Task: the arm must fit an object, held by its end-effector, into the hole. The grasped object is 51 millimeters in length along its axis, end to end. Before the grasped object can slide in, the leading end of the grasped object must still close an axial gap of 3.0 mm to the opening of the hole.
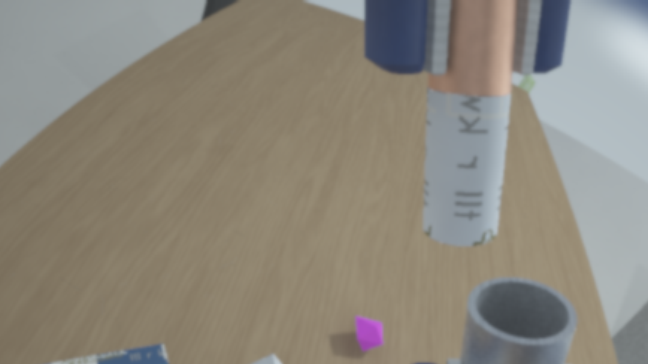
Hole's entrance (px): [523, 308]
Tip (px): [459, 231]
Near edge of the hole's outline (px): [521, 337]
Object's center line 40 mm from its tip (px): [472, 24]
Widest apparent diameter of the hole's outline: 95 px
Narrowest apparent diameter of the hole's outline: 55 px
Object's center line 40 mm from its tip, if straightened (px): [478, 26]
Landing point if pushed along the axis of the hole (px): [458, 244]
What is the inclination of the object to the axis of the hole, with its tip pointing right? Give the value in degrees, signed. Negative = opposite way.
+2
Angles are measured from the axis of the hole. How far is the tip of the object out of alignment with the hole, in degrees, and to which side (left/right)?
2 degrees, right
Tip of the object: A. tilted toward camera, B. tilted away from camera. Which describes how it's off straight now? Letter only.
A
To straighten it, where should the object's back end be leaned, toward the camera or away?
It should be leaned toward the camera.
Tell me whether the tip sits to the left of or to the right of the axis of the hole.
Left
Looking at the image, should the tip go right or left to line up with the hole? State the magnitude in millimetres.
Right, 13.4 mm
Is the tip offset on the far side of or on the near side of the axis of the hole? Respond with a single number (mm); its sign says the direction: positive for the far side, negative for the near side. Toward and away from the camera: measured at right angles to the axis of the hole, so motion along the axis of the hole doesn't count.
+18.2
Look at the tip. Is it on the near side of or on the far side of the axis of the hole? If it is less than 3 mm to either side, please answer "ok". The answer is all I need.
Far side
